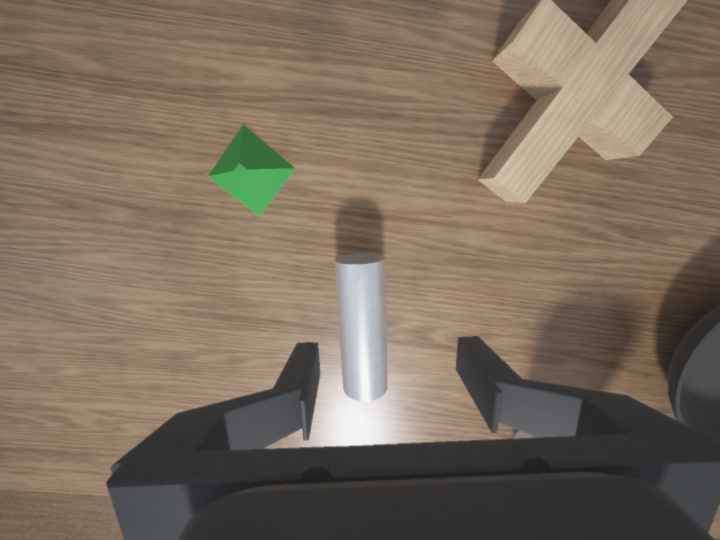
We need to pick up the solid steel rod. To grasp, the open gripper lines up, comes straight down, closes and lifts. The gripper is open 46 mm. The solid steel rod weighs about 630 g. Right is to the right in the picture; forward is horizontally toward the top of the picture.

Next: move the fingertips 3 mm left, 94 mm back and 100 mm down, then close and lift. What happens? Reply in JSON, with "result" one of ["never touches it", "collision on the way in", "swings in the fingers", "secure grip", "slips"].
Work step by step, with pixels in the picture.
Open fingertips: (335, 397) and (396, 395)
Their height above the table: 15 mm
Way in: clear.
Between the pads: nothing. They close 3 mm to the side of it.
Answer: {"result": "never touches it"}
